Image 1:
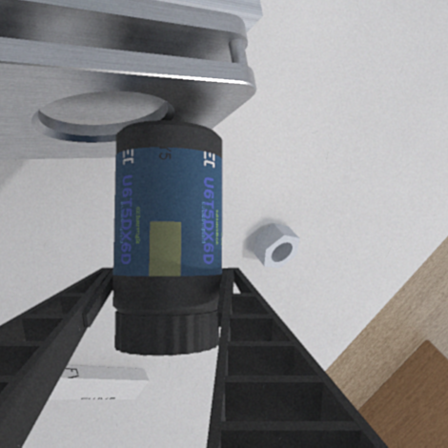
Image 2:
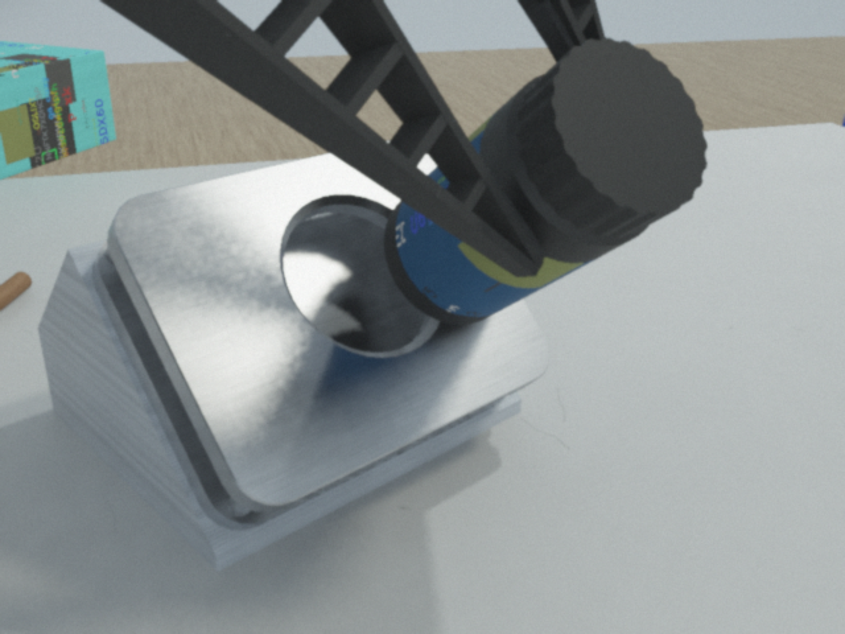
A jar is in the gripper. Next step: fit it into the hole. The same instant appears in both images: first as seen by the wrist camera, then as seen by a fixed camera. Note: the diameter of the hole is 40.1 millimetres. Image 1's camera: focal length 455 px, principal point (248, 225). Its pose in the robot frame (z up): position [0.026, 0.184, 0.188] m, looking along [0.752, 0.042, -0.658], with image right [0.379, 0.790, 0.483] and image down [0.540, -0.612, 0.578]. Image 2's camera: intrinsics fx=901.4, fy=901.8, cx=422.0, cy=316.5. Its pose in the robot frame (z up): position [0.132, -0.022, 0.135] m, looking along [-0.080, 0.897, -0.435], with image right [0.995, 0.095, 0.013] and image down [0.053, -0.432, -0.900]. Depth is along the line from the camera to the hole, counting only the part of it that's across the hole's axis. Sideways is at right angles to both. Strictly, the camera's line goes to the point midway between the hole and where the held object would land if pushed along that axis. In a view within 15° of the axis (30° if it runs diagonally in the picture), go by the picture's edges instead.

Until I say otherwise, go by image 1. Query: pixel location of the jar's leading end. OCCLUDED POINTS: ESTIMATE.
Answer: (170, 134)
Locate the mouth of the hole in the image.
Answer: (106, 120)
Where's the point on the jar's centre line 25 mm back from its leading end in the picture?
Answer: (169, 204)
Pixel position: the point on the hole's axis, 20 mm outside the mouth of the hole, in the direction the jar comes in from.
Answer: (115, 180)
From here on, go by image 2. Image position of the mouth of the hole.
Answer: (365, 272)
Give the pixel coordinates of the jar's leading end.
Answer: (447, 256)
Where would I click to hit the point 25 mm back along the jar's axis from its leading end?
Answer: (498, 220)
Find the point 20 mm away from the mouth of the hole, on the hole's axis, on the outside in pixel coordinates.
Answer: (404, 232)
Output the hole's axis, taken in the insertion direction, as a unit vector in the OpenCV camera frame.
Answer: [-0.48, 0.41, 0.77]
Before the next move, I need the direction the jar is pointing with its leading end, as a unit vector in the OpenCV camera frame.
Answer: [-0.43, 0.27, 0.86]
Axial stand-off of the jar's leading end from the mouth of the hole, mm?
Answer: 3 mm
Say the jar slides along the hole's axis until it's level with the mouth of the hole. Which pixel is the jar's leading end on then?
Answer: (441, 261)
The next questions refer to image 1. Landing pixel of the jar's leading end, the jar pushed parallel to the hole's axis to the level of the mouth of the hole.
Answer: (168, 125)
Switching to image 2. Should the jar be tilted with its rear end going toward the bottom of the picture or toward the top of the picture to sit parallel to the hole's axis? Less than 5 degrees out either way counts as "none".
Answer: none
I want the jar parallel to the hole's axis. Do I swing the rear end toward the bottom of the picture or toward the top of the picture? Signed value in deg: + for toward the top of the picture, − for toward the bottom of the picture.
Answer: 4
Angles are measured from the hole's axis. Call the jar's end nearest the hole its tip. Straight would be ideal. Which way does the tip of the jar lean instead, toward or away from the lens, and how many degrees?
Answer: Away from the lens, 9°
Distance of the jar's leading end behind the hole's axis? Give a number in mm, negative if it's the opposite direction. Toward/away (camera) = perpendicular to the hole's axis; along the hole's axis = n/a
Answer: 20
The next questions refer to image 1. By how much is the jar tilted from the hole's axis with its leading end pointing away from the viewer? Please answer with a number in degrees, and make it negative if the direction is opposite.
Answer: -4
